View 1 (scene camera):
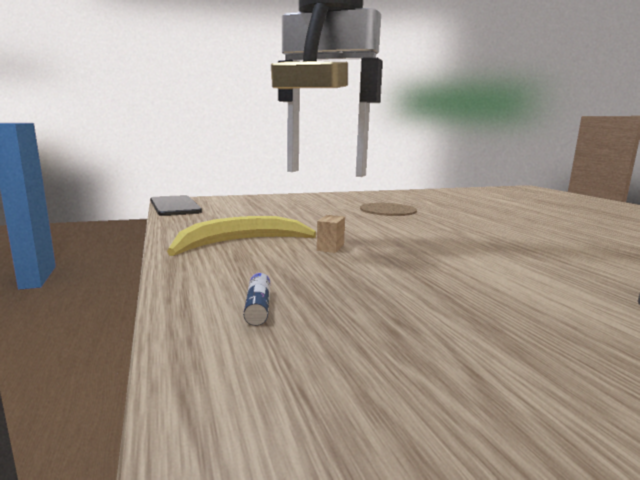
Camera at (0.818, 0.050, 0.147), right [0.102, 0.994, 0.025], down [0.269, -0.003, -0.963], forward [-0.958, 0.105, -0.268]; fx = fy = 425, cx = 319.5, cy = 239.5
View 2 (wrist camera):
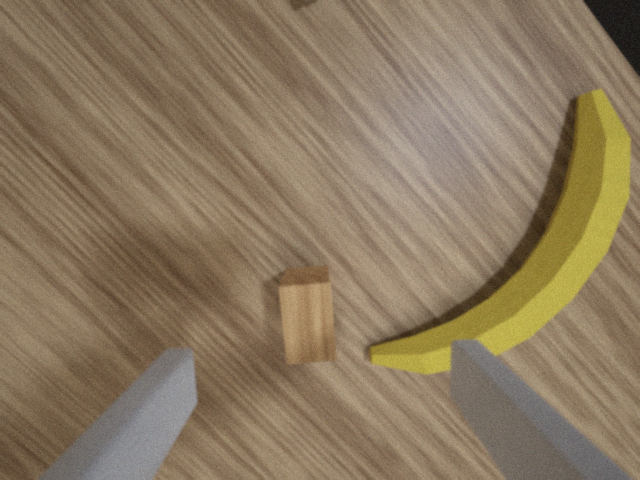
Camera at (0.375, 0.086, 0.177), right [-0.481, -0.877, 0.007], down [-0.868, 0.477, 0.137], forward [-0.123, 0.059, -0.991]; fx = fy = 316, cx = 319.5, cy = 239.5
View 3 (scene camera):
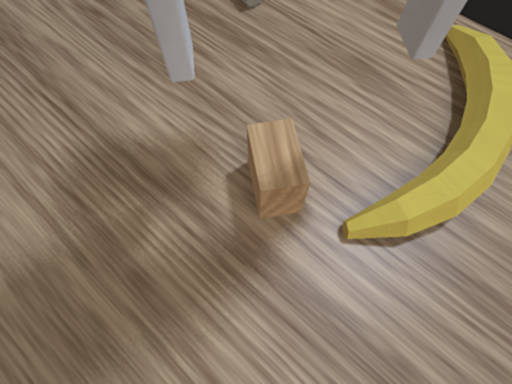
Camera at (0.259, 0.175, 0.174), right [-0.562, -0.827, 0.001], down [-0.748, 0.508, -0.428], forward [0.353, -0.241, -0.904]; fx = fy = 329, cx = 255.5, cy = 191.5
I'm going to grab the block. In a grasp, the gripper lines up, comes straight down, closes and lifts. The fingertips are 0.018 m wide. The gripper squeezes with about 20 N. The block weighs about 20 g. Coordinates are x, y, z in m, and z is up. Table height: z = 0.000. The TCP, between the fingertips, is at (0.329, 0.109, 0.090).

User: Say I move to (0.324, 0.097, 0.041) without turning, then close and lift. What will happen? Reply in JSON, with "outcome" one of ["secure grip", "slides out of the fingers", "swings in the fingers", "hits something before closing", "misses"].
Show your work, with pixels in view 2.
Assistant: Open fingertips: (265, 311) and (431, 306)
Their height above the table: 0.041 m
Way in: clear.
Between the pads: nothing. They close 0.004 m short of it.
Answer: {"outcome": "misses"}

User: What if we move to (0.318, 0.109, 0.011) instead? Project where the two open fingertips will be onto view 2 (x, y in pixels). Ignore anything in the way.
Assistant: (261, 311) and (398, 307)

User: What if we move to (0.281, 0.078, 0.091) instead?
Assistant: (364, 462) and (609, 454)

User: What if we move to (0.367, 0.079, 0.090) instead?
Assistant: (214, 213) and (487, 205)

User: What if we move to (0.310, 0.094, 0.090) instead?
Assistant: (272, 406) and (522, 398)

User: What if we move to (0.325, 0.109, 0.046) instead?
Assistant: (238, 325) and (411, 320)

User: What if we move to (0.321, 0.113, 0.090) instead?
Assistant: (197, 404) and (448, 397)

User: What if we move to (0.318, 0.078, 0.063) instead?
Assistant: (307, 323) and (506, 317)
